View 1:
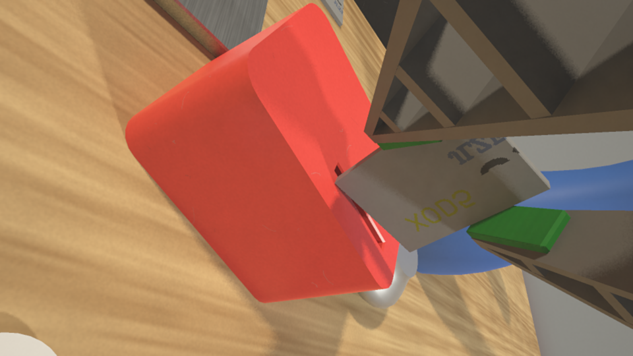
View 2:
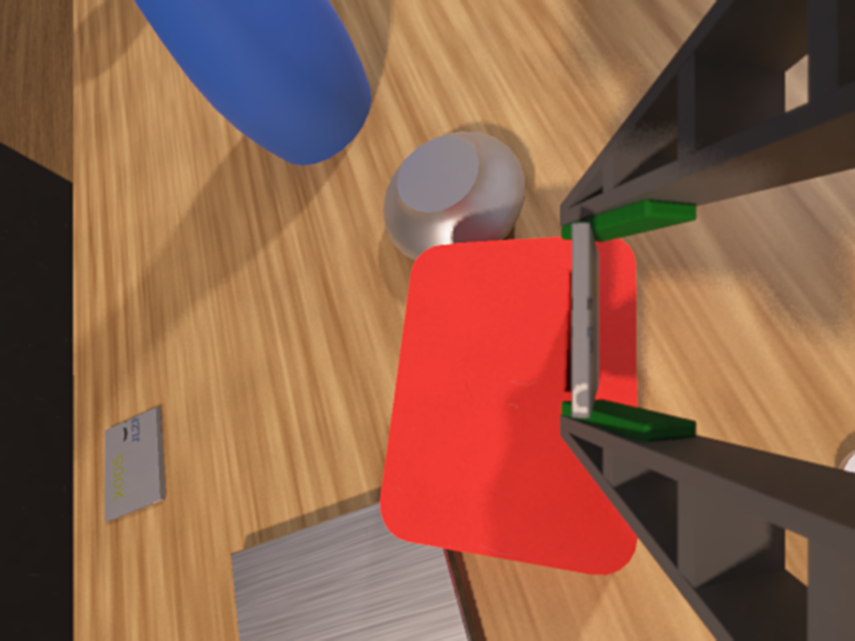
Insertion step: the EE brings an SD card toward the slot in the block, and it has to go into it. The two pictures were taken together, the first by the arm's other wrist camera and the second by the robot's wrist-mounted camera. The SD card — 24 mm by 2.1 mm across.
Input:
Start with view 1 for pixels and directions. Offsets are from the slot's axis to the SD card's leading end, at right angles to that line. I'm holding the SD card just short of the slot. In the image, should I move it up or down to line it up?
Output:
up
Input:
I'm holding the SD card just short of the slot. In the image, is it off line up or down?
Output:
down
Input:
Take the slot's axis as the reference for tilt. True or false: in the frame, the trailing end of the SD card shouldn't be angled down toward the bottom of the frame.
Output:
False
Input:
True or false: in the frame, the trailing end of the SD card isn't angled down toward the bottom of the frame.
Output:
True
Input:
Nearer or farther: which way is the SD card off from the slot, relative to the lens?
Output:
Nearer
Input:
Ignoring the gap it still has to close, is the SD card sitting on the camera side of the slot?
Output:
Yes
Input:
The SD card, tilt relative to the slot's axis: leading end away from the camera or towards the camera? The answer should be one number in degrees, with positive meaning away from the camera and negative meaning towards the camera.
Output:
12
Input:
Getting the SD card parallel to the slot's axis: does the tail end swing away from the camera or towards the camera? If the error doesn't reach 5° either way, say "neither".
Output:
away
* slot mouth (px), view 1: [361, 208]
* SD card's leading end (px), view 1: [373, 216]
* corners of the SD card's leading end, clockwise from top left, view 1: [336, 177], [410, 246], [409, 252], [334, 183]
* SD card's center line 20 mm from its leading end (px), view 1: [449, 172]
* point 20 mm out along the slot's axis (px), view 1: [446, 188]
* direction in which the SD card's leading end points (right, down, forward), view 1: [-0.63, 0.47, 0.62]
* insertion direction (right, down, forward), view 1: [-0.82, 0.25, 0.51]
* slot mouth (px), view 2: [574, 327]
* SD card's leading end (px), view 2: [593, 320]
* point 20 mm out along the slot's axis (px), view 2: [561, 288]
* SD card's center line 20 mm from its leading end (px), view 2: [586, 320]
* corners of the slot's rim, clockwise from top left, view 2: [569, 268], [583, 268], [579, 390], [565, 389]
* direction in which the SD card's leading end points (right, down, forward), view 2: [0.36, 0.00, 0.93]
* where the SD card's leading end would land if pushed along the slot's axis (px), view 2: [594, 326]
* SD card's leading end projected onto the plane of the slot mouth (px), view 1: [358, 219]
